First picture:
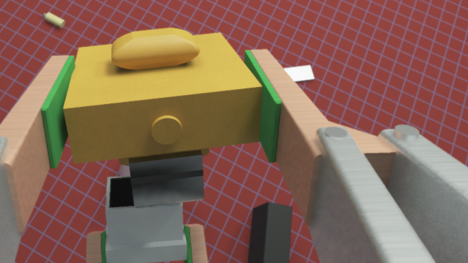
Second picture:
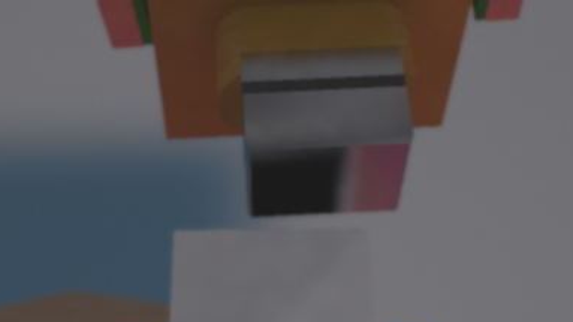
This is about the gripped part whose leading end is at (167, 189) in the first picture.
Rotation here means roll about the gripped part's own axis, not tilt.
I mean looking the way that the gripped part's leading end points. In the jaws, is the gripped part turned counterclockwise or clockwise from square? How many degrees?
counterclockwise, 5°
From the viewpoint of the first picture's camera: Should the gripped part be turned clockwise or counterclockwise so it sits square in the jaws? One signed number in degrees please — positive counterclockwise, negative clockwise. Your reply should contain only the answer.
-5
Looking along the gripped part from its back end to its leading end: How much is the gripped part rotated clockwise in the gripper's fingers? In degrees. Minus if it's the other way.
-5
